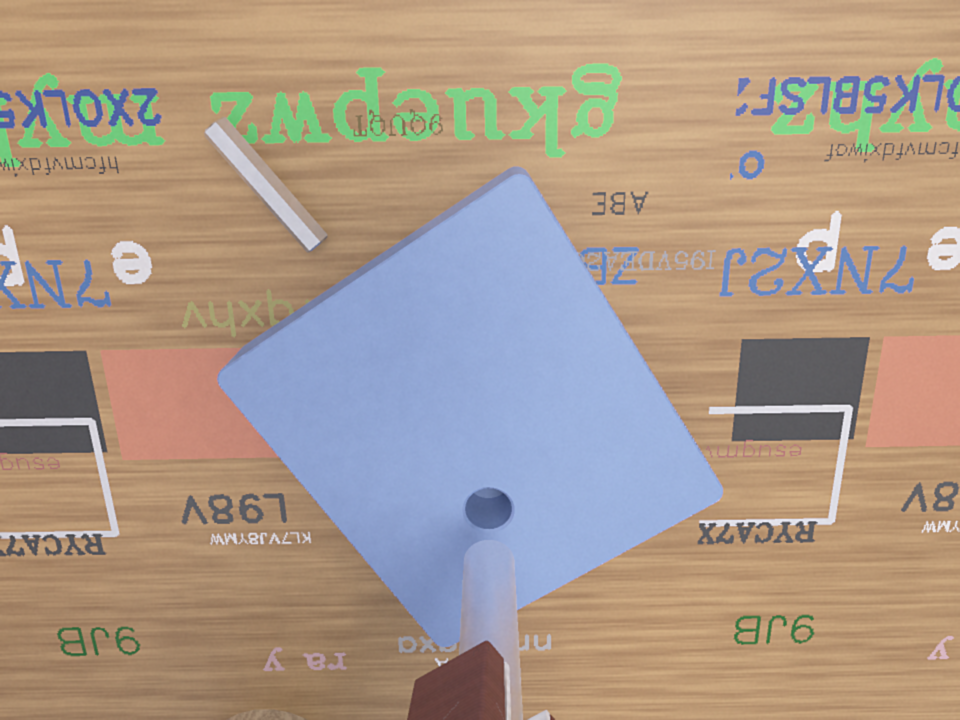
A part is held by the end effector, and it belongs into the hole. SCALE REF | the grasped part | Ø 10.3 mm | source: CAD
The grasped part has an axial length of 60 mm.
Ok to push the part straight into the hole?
Yes. It's lined up and straight, so push it straight in.
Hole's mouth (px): [488, 510]
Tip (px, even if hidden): [489, 559]
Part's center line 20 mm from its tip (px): [489, 625]
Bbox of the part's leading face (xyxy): [466, 540, 511, 578]
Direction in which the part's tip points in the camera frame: [0.00, -0.34, 0.94]
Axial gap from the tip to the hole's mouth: 1.9 cm
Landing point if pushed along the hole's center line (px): [488, 510]
